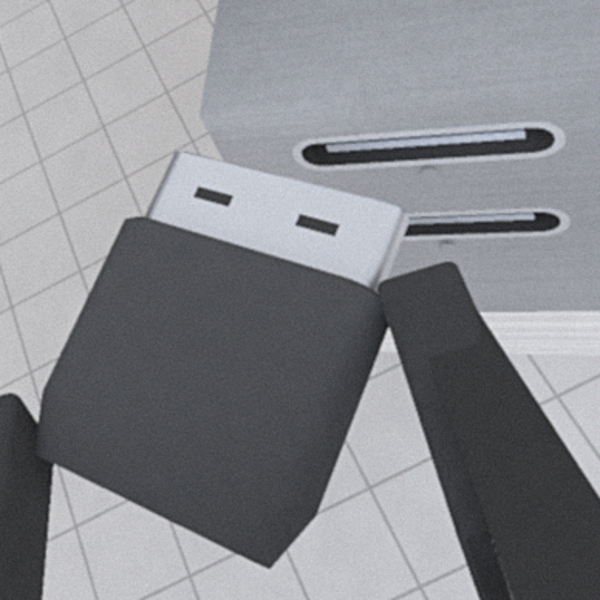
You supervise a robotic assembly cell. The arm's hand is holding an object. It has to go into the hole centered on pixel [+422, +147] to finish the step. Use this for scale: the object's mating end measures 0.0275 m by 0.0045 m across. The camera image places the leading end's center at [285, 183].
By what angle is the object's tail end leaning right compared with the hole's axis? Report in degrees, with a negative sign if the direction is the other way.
-17
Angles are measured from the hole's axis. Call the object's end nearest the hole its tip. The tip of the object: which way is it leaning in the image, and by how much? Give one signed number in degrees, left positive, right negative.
-17°
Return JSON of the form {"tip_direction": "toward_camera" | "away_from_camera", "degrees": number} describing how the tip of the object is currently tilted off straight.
{"tip_direction": "toward_camera", "degrees": 10}
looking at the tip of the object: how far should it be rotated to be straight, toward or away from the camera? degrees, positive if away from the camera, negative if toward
+10°
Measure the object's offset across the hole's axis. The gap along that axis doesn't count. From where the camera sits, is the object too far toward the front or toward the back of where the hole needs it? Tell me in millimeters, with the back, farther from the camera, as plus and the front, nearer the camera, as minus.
-7.3 mm
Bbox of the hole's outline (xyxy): [298, 125, 554, 167]
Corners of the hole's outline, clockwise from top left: [298, 144], [552, 125], [554, 151], [308, 167]
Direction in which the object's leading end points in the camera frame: [0.42, -0.87, 0.27]
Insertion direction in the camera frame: [0.17, -0.85, 0.50]
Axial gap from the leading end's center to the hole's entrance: 10.5 mm
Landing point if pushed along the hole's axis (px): [293, 104]
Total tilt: 20°
